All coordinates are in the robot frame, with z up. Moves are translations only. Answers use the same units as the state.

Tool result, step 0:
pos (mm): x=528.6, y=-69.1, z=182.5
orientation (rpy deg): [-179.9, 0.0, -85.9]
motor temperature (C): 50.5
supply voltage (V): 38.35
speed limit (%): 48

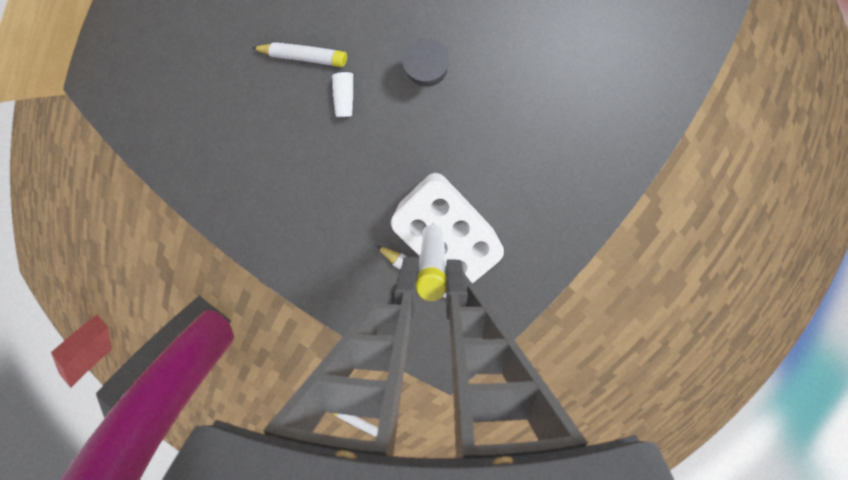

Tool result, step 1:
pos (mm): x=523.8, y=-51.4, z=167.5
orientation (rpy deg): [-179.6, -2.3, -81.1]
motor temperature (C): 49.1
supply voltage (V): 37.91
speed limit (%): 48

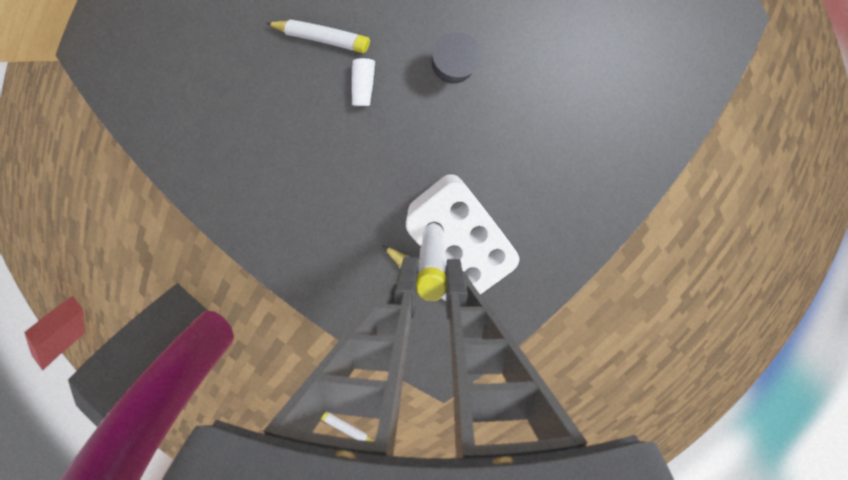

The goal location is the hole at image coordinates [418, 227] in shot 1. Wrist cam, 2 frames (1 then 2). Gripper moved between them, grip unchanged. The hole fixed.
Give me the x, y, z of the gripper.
x=523.8, y=-51.4, z=167.5
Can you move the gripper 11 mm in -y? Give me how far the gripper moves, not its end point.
x=0.0, y=-11.0, z=0.0
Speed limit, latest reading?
48%
